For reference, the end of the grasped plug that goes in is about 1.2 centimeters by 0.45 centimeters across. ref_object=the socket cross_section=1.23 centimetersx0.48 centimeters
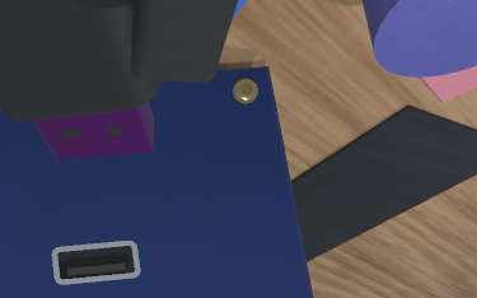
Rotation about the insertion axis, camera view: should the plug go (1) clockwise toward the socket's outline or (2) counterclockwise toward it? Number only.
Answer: 2

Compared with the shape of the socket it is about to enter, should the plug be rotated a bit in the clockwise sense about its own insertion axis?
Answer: No

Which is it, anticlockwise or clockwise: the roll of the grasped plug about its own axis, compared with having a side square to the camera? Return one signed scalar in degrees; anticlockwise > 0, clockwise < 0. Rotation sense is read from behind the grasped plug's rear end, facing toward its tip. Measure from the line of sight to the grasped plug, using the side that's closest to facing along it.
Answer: -25

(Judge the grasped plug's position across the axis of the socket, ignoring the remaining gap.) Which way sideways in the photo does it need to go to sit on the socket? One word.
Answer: right

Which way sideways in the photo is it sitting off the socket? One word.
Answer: left

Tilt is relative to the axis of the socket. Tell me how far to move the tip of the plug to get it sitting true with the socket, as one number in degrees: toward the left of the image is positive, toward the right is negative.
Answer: 17°

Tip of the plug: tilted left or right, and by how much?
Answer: Right by 17°

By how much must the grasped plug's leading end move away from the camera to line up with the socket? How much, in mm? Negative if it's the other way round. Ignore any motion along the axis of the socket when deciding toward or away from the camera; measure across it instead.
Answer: -2.3

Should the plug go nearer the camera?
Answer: Yes

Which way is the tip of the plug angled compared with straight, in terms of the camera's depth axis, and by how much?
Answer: Away from the camera, 4°

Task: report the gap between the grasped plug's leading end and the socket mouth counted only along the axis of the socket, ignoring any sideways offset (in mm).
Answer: 32.3 mm

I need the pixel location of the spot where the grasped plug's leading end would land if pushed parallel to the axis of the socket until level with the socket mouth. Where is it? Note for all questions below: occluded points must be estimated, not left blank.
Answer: (93, 248)
